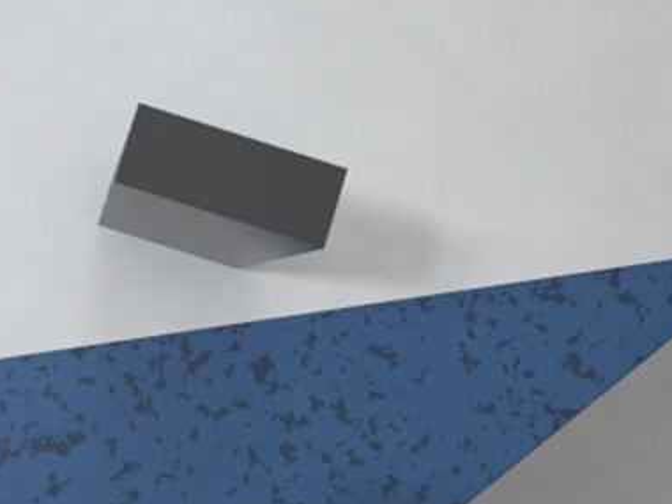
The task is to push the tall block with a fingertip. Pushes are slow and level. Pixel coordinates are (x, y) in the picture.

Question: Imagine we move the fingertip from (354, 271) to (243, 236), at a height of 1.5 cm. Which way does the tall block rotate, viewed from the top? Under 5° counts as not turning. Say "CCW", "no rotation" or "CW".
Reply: no rotation
